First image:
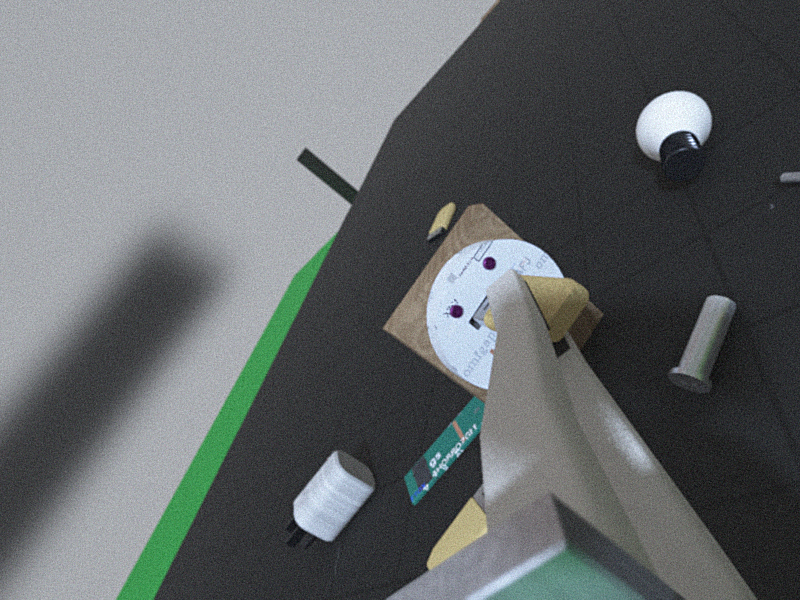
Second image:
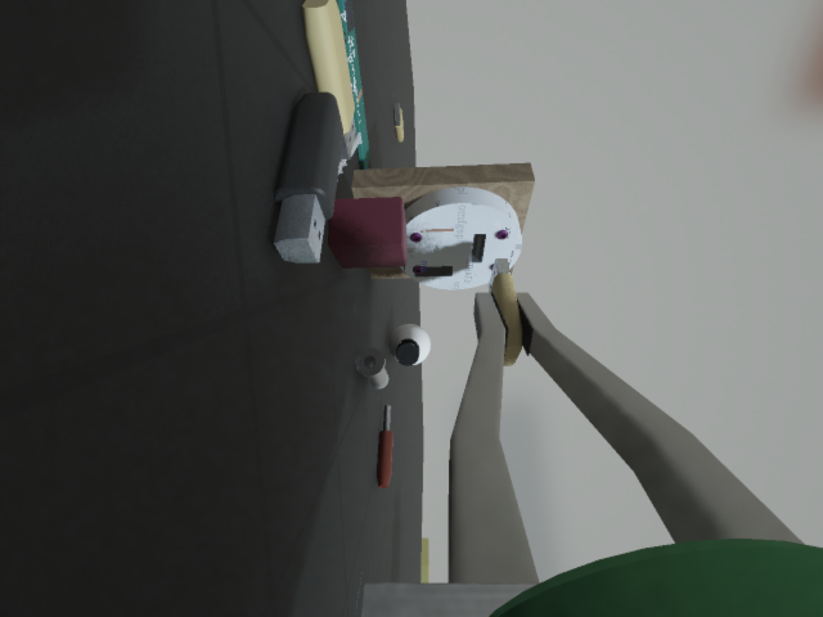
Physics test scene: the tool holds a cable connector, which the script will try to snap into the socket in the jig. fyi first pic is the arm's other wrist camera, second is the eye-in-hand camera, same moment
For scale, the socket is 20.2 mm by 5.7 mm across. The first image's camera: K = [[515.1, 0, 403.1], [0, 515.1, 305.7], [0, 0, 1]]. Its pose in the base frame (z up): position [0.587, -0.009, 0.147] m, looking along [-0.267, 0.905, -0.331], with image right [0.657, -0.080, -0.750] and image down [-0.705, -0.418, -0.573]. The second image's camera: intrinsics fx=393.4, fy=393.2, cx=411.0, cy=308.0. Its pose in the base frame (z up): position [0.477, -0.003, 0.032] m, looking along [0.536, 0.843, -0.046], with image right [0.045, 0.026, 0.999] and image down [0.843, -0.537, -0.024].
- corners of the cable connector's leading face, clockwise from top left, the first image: [504, 273], [514, 283], [482, 326], [471, 317]
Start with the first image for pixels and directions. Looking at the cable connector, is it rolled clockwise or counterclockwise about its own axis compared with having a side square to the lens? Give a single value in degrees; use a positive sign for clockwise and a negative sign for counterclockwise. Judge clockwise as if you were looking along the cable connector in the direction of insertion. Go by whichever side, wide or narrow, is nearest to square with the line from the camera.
29
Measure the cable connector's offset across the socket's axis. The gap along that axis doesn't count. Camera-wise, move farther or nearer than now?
Farther
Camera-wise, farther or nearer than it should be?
Nearer
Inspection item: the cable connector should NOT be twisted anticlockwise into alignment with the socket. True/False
False
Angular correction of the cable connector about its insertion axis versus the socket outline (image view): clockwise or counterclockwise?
counterclockwise
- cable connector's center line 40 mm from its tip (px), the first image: [563, 312]
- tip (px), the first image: [493, 300]
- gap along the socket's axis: 15.5 mm
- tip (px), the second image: [497, 272]
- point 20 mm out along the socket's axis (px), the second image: [482, 282]
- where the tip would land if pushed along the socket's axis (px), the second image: [493, 247]
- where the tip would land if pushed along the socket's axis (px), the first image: [473, 296]
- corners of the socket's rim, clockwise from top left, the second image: [473, 233], [486, 233], [482, 262], [470, 263]
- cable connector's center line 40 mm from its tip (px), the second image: [509, 352]
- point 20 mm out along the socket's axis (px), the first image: [515, 311]
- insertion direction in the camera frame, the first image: [-0.34, -0.10, 0.94]
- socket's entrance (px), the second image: [478, 248]
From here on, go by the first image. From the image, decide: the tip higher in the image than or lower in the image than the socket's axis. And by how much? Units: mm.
higher, 2.4 mm
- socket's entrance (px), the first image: [487, 305]
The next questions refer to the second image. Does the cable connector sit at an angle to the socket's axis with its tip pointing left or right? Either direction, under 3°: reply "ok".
ok
